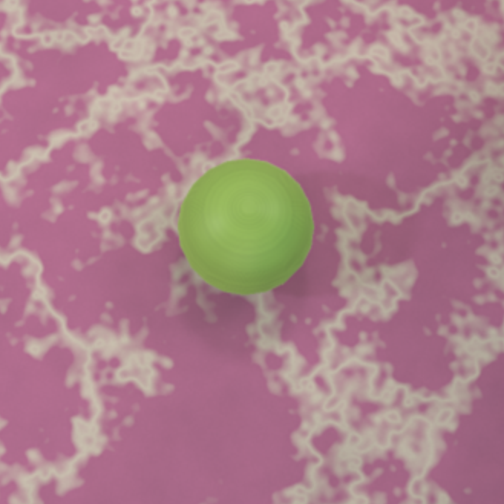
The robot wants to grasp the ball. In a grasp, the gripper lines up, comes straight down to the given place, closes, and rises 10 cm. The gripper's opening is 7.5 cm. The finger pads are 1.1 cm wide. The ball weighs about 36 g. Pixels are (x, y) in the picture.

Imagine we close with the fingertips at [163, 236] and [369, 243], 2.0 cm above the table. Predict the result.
It's held firmly, and lifts cleanly.
